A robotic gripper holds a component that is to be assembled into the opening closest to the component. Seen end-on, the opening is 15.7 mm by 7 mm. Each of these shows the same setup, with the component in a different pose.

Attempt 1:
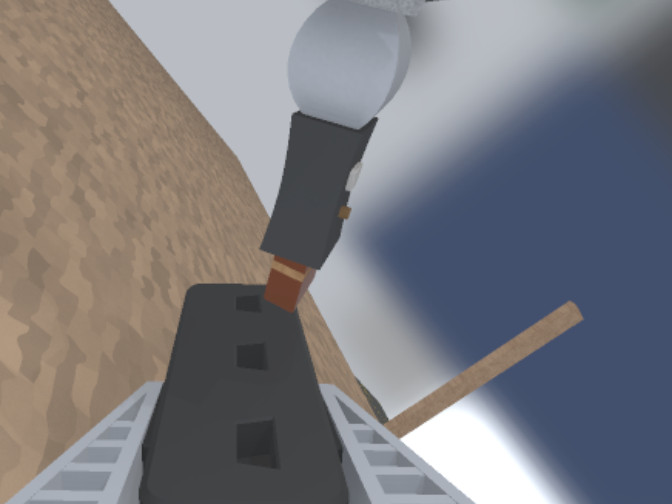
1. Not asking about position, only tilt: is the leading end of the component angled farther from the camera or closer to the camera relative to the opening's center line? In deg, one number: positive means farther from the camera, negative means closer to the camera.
9
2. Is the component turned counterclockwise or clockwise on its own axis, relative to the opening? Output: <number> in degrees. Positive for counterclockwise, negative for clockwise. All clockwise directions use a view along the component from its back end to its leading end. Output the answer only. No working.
-20
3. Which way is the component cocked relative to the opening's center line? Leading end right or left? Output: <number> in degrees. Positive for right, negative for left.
-11
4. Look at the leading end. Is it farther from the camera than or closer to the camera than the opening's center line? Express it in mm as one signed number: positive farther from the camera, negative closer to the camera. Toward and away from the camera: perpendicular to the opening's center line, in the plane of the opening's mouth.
1
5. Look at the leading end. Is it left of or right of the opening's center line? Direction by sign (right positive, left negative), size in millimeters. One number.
4
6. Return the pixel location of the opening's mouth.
(255, 440)
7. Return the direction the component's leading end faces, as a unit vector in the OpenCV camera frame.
[-0.20, 0.82, 0.53]

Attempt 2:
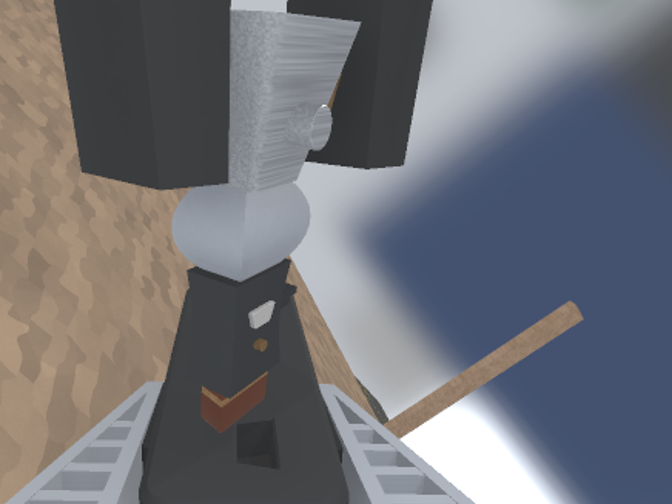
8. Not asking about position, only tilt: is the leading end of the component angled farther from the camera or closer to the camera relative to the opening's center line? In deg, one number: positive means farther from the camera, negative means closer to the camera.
5
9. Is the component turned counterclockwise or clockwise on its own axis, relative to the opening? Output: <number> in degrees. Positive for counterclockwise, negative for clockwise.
-36
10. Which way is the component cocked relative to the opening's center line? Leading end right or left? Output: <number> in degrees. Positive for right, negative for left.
-2
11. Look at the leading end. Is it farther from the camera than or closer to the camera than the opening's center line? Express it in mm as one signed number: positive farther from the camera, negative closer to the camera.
0
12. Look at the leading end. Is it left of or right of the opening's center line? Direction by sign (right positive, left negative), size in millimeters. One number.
-5
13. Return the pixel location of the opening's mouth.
(255, 440)
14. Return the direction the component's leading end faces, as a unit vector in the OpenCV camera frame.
[-0.06, 0.88, 0.47]

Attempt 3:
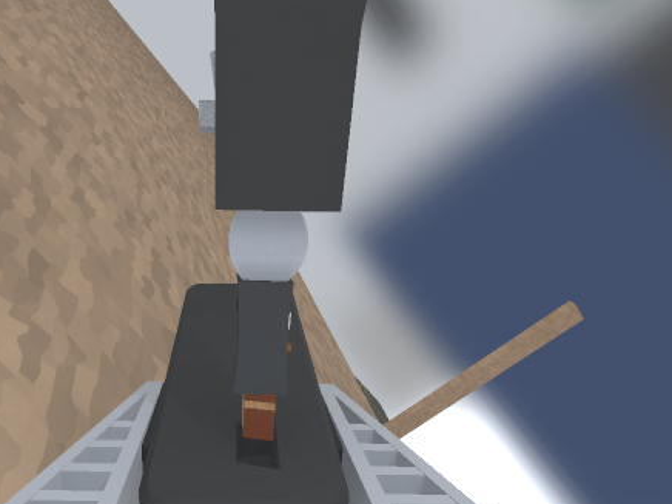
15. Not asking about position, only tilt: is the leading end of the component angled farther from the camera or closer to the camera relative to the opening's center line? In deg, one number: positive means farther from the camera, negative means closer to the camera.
-13
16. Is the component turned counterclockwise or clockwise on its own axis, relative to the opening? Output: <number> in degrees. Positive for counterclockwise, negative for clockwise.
0
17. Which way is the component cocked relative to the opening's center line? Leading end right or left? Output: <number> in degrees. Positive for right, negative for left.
0
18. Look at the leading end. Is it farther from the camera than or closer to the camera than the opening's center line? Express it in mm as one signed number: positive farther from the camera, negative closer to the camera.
2
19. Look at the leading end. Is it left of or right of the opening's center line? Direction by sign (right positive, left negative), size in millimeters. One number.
0
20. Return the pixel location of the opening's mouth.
(255, 440)
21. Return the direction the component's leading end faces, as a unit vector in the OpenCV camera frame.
[-0.04, 0.98, 0.19]
